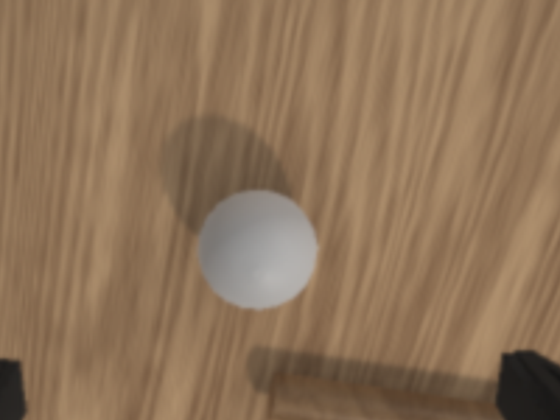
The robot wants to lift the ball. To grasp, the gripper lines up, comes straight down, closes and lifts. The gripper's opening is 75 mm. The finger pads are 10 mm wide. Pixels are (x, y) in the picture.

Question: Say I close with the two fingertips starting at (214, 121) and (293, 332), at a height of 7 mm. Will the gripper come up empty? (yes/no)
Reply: no
